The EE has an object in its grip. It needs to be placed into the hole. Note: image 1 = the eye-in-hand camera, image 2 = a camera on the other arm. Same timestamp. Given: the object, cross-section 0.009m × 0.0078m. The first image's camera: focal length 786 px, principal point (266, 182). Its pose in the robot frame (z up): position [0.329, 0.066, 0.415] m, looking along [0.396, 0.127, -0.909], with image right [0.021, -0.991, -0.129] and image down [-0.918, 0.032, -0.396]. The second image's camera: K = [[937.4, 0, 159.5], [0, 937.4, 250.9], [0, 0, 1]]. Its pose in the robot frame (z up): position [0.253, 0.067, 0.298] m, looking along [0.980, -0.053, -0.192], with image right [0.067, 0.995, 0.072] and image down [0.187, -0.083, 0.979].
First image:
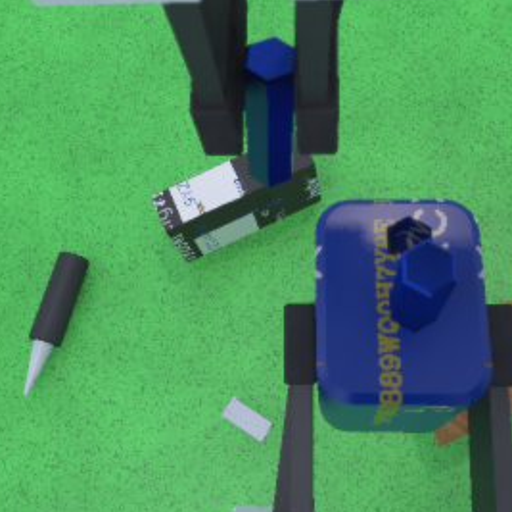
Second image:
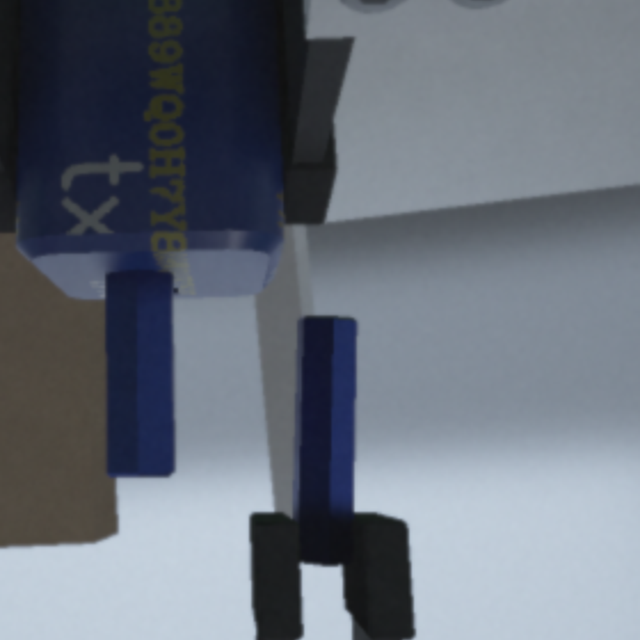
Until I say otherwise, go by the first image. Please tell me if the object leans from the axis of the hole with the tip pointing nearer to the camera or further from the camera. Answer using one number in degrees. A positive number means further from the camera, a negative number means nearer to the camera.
-4.0
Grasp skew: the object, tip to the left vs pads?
yes
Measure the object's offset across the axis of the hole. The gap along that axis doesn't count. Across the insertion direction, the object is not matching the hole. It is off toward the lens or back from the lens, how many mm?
Back from the lens, 12.0 mm.
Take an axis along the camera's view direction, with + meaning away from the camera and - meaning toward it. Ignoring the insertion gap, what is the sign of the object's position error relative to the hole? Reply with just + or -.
+
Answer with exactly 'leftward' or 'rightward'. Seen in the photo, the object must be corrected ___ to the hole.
rightward
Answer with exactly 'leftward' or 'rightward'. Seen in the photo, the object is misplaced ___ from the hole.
leftward
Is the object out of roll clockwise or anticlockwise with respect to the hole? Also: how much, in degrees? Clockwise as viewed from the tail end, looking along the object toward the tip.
clockwise, 6.3°
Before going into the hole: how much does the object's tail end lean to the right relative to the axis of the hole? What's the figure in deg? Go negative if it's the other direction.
+3.3
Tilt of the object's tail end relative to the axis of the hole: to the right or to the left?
right
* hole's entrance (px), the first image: (409, 240)
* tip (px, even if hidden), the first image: (271, 167)
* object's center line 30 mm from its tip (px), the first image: (270, 75)
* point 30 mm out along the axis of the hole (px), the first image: (429, 172)
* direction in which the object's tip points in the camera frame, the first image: [0.01, 0.45, 0.89]
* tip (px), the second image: (327, 317)
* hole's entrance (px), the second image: (148, 291)
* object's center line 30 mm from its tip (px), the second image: (322, 530)
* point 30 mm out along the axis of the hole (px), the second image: (150, 525)
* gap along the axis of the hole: 2.2 mm
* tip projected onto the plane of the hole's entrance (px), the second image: (326, 301)
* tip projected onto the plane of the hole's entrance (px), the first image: (272, 172)
